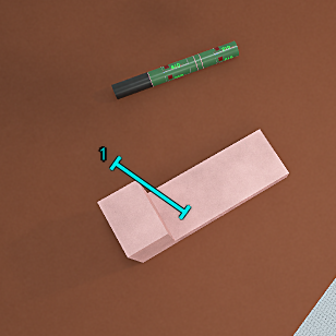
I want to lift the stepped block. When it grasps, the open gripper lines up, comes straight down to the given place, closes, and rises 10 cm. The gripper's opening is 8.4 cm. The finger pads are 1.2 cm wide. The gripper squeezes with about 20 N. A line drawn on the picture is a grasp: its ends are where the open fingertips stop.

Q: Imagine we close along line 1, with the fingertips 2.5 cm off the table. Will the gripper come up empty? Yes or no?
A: Yes
